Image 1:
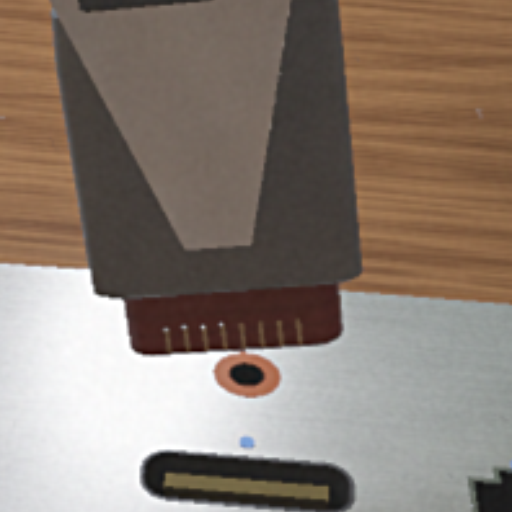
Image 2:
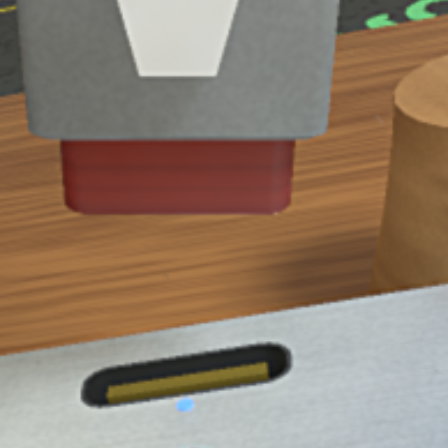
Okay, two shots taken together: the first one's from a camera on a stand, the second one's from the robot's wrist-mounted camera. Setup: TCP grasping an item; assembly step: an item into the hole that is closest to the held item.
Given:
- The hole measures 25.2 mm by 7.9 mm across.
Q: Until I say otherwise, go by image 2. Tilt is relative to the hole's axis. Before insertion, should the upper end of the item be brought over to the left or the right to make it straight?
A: left

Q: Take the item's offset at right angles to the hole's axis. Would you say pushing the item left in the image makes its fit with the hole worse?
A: No

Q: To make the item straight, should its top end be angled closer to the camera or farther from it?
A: It should be angled farther from the camera.

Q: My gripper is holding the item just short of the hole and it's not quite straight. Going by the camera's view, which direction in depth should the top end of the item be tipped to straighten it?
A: Away from the camera

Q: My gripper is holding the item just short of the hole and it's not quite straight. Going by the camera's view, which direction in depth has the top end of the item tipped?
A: Toward the camera
